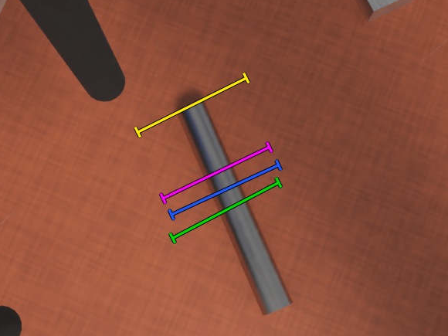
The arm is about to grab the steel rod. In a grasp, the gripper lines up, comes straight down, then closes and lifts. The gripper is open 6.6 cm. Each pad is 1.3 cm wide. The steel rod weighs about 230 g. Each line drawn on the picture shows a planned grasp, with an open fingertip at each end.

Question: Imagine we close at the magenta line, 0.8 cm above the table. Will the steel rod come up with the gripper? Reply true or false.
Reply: true
